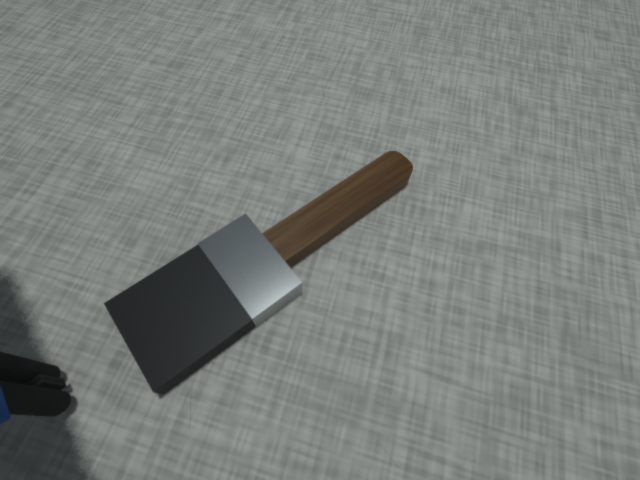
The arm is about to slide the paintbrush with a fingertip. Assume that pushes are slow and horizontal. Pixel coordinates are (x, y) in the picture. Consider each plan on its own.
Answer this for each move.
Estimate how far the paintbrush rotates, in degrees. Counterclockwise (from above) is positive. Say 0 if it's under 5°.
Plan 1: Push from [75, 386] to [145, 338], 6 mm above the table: 0
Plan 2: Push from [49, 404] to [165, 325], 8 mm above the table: 0
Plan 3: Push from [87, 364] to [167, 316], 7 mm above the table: 0
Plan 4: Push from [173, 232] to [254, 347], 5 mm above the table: 39
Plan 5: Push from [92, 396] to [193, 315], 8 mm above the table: 0
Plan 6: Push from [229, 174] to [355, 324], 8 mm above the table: -45
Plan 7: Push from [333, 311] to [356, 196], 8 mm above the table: 11
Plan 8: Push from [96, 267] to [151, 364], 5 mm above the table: 24
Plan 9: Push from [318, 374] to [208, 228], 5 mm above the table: -38
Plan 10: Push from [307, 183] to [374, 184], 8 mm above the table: -11
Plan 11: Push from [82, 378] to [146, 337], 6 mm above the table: 0
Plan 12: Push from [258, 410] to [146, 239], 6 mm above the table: -45
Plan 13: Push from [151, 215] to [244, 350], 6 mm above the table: 38
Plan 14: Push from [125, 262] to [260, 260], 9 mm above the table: 17
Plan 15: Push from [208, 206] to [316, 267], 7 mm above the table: -31
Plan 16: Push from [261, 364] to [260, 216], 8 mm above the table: -17
